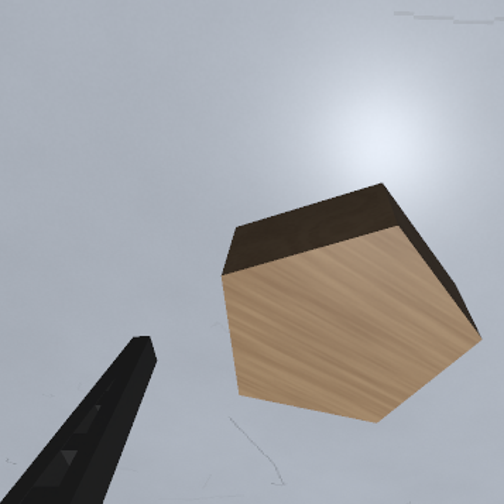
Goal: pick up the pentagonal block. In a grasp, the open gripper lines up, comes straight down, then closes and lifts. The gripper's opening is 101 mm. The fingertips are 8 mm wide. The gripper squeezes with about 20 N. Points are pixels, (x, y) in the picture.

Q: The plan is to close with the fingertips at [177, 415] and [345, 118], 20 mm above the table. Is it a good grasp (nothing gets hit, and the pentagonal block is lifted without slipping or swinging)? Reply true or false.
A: false
